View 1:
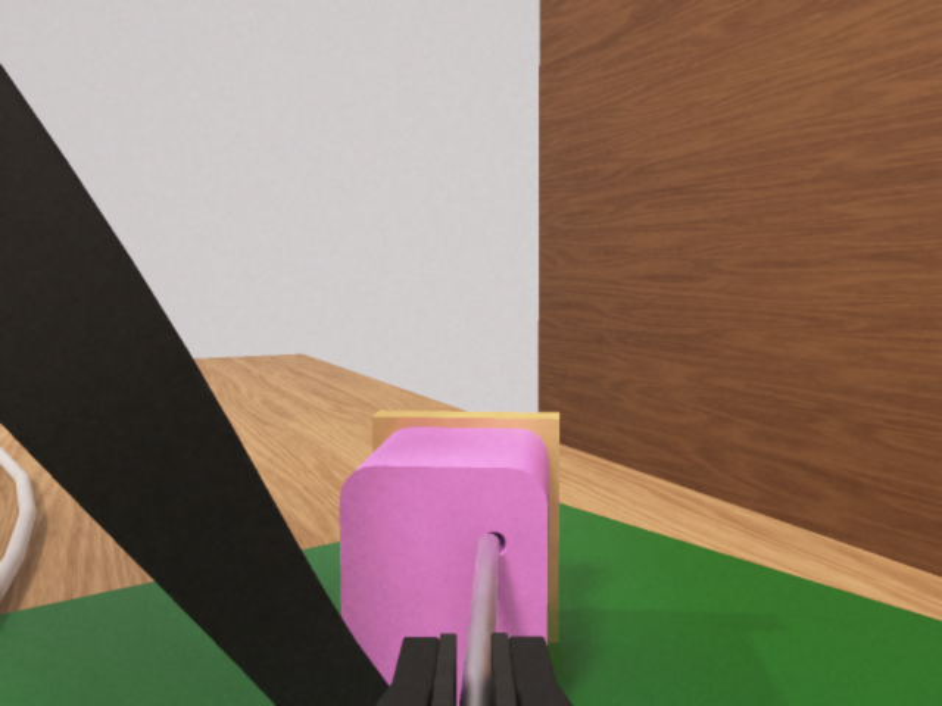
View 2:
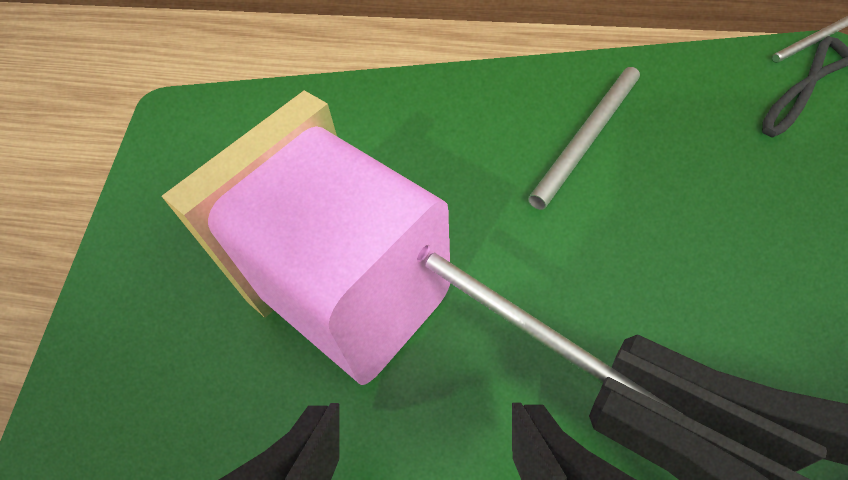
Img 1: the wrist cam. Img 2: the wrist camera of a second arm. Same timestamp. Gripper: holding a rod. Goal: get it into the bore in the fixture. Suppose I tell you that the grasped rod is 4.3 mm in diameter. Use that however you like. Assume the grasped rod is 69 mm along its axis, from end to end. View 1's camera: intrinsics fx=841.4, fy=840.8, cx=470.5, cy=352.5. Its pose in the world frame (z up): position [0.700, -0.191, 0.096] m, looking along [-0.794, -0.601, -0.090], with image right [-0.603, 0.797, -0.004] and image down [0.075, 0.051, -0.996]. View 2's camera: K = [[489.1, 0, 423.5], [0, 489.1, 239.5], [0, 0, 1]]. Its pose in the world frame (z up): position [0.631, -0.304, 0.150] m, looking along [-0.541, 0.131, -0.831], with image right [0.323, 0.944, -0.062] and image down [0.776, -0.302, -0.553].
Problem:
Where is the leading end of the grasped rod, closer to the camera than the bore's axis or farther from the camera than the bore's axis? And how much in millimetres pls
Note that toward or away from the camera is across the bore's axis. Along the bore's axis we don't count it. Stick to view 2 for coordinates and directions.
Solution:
closer, 1.4 mm

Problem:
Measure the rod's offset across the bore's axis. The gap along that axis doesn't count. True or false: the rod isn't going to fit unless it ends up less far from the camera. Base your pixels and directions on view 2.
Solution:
False

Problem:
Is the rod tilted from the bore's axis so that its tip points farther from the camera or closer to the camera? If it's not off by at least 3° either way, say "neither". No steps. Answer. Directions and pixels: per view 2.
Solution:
closer
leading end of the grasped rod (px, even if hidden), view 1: (489, 542)
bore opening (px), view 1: (494, 544)
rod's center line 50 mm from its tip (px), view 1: (477, 680)
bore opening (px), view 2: (423, 253)
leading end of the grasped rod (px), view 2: (429, 258)
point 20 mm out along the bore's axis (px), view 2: (486, 295)
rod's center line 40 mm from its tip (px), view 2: (567, 349)
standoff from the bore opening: 2.6 mm
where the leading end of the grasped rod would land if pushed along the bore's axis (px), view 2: (421, 253)
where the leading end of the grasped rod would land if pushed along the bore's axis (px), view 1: (490, 538)

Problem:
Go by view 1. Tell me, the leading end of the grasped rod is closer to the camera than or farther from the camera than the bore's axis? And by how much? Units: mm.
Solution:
closer, 0.9 mm
